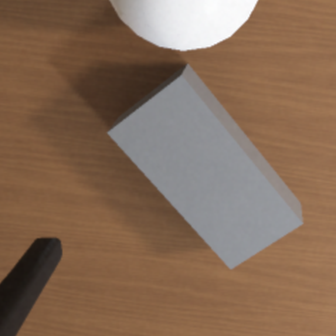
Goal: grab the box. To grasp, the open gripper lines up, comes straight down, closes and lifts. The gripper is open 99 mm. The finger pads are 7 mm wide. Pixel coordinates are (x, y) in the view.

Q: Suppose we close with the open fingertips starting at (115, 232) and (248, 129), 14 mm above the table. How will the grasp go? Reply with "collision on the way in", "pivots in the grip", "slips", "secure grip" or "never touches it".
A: secure grip
